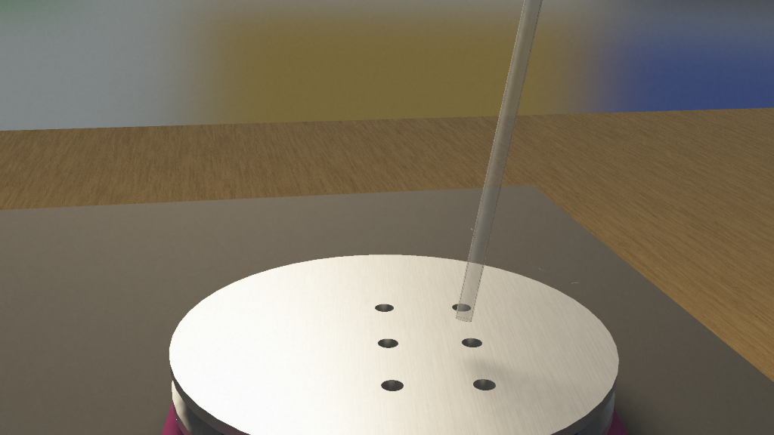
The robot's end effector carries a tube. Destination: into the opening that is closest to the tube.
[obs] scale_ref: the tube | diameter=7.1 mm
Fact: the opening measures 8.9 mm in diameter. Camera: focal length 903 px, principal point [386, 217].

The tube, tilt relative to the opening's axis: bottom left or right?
left
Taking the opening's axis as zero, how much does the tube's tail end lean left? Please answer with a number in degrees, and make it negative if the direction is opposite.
-9
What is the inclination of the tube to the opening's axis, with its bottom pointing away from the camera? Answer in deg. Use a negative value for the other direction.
-14
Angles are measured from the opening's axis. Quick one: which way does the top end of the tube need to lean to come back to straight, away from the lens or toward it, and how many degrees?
Toward the lens, 14°
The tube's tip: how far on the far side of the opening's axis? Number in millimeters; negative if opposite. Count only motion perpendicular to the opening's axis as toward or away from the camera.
-6.2
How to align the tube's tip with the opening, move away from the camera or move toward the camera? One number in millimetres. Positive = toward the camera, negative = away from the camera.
-6.2
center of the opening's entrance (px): [471, 342]
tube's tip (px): [463, 319]
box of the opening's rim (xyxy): [461, 338, 482, 347]
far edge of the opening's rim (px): [472, 338]
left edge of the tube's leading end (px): [455, 317]
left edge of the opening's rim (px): [461, 342]
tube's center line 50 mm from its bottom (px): [489, 202]
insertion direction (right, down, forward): [-0.02, 0.95, 0.32]
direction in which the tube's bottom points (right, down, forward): [-0.20, 0.97, 0.11]
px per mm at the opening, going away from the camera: 1.1
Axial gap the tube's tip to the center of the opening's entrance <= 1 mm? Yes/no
no
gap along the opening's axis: 13.7 mm
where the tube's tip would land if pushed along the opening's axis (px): [462, 348]
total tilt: 16°
